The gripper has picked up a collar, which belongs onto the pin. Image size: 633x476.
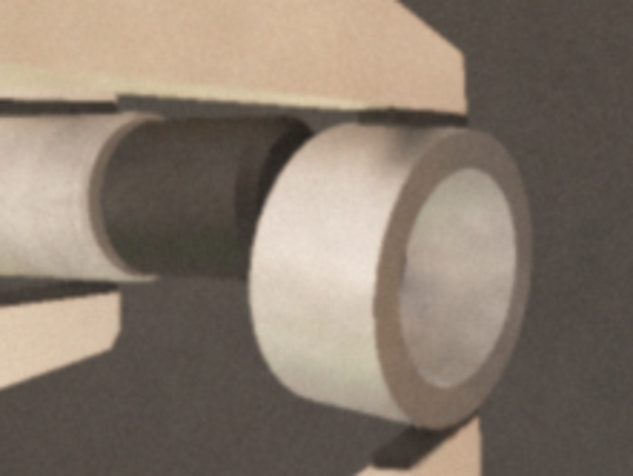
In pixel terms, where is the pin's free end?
(299, 198)
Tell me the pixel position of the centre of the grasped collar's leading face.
(349, 260)
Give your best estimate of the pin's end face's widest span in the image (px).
138 px
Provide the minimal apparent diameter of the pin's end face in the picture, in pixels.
79 px
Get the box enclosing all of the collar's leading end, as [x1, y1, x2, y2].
[249, 123, 426, 399]
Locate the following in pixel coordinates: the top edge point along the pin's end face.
(302, 130)
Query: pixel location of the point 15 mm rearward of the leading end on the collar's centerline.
(442, 274)
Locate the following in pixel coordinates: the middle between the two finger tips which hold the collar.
(459, 263)
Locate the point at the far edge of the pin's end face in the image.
(336, 201)
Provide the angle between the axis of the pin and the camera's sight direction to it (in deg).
56 degrees
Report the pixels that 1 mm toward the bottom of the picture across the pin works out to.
7.3
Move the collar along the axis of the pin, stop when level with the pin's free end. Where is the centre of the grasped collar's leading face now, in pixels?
(301, 258)
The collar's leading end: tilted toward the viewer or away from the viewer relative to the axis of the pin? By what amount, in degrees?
away, 7 degrees
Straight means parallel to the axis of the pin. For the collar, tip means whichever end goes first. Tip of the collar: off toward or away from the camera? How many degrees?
Away, 7°
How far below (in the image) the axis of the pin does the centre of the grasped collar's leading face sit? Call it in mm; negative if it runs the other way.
8.2
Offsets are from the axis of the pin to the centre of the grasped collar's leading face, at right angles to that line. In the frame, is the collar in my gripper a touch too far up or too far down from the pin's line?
down
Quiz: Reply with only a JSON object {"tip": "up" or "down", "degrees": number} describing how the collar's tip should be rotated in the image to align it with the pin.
{"tip": "down", "degrees": 5}
